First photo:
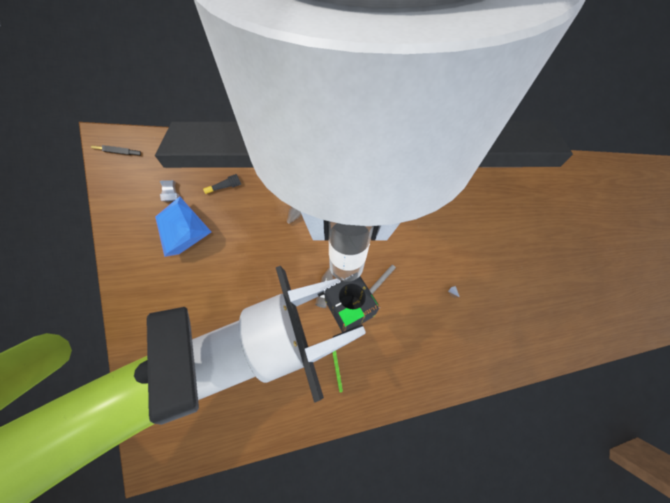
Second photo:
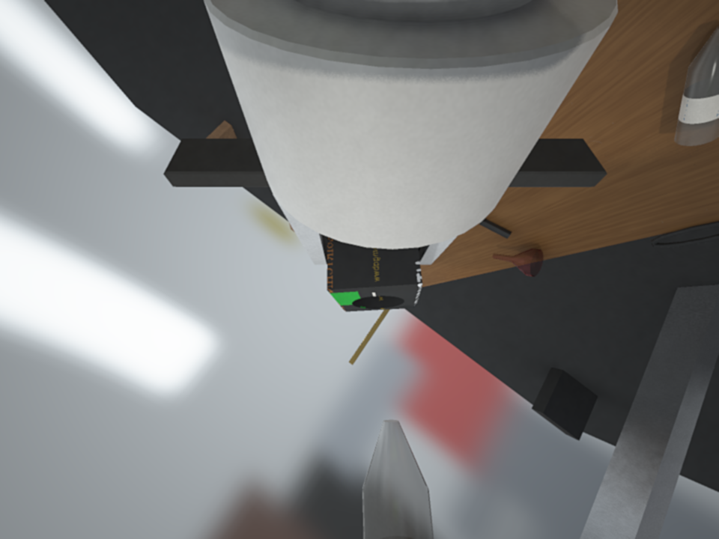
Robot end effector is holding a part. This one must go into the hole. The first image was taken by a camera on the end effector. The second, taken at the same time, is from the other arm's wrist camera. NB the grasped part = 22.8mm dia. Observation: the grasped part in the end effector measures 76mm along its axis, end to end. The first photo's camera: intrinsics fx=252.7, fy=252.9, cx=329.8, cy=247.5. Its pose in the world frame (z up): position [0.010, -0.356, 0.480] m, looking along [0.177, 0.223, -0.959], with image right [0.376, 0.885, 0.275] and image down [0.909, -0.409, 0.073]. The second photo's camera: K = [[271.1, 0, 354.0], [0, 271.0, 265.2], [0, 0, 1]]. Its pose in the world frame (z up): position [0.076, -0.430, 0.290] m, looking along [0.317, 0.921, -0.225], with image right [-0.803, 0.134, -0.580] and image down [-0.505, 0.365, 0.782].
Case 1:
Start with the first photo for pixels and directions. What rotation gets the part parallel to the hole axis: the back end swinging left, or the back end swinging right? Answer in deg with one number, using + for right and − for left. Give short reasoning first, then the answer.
Tip at [345, 277]
50 mm back along its center line: [348, 243]
If it were straight, that would be at [348, 243]
The difference has a component of 0.0 px right
At about 1.75 px/mm, that's 0.0 / 1.75 = 0.0 mm
Its back end leans asin(0.0 / 50) = 0° that way
Answer: 0
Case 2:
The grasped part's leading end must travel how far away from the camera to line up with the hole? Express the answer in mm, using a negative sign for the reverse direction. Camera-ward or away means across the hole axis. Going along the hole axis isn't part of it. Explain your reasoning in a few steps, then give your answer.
The first photo: tip at [345, 277], hole at [352, 296]
The second photo: tip at [390, 420], hole at [377, 302]
Let g be the gap along the axis, d the offset away from the first photo's camera, and s the offset to the right in the first photo
s ≈ -8.2 mm
In the first photo it looks 12.2 mm out along the axis: 0.33 g + 0.94 d + 0.05 s = 12.2
In the second photo it looks 43.9 mm out along the axis: 0.97 g + 0.14 d + 0.19 s = 43.9
Solving: g = 47.3 mm, d = -3.2 mm
Answer: +3.2
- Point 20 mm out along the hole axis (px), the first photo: [353, 288]
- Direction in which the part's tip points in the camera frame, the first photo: [0.01, 0.49, 0.87]
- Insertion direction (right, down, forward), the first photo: [0.01, 0.49, 0.87]
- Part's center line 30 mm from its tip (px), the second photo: [397, 523]
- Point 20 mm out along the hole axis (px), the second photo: [380, 347]
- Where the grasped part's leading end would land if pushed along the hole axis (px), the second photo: [383, 298]
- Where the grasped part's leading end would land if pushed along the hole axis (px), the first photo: [342, 297]
